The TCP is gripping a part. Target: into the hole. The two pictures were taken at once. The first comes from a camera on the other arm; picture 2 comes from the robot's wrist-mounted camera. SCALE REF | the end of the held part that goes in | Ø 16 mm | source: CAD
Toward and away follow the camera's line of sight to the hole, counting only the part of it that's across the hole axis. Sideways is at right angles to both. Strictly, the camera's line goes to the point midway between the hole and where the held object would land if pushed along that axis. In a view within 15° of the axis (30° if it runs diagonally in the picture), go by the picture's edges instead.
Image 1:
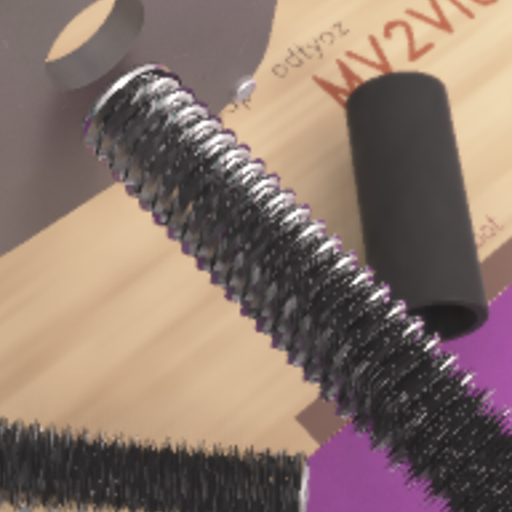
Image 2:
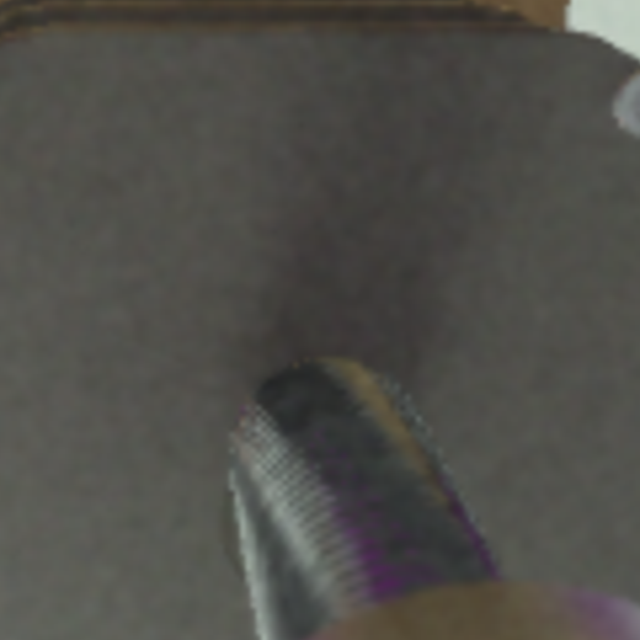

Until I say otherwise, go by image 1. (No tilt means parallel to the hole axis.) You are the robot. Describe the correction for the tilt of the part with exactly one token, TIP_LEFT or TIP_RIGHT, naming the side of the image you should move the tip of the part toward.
TIP_RIGHT
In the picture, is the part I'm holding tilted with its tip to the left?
Yes
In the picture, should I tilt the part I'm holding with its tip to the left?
No
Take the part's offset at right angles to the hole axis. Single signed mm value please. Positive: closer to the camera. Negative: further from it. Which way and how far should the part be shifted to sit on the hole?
7.0
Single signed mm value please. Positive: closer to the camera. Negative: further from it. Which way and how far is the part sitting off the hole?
-7.0
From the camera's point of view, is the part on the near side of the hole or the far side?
The far side.
